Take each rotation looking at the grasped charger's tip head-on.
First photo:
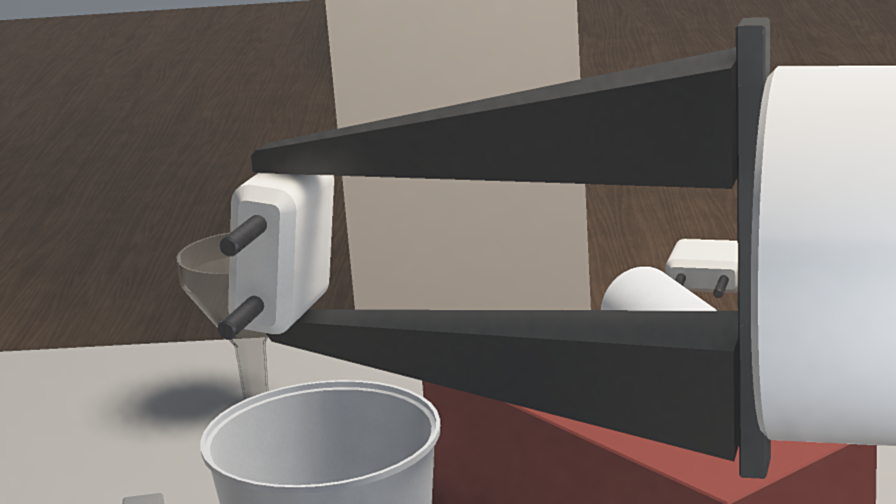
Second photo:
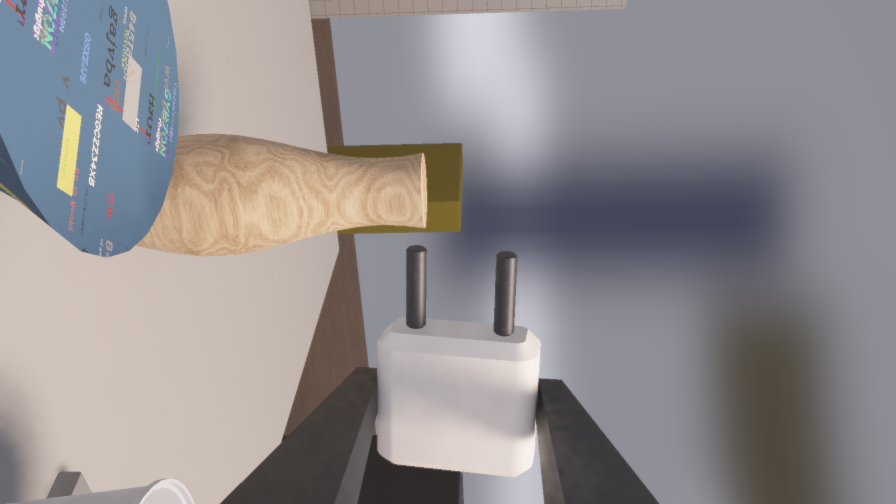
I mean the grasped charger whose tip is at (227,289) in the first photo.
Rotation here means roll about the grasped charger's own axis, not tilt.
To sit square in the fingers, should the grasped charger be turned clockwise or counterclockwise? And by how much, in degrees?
counterclockwise, 8°
